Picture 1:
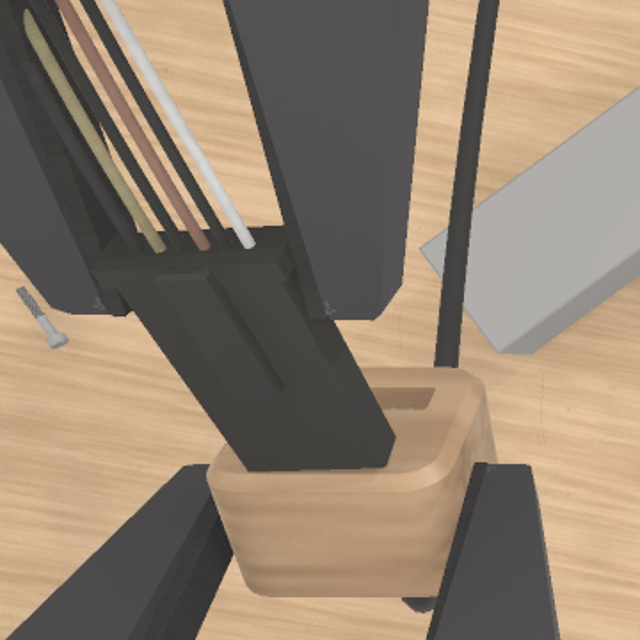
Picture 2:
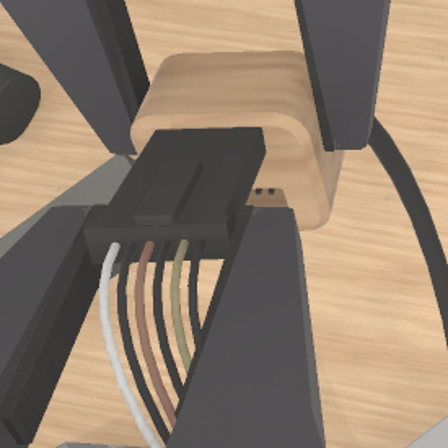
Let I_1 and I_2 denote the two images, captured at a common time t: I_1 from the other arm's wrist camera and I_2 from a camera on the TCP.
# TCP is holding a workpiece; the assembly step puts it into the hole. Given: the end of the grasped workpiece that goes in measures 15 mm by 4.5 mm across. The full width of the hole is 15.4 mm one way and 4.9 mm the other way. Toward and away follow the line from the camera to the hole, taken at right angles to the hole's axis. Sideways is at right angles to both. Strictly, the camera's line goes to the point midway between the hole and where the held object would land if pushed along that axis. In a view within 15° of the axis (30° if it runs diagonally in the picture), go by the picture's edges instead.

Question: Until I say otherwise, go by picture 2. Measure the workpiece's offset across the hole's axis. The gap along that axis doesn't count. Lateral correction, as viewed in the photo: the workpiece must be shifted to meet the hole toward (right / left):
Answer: Right
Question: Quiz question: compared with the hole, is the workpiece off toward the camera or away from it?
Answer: Toward it
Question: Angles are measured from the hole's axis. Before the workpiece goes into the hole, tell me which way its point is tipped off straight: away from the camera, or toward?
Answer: Away
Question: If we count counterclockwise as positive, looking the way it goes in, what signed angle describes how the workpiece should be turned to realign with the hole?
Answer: 2.5°
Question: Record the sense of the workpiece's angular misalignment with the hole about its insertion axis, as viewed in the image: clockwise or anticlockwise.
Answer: clockwise
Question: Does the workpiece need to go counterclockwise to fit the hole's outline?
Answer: Yes
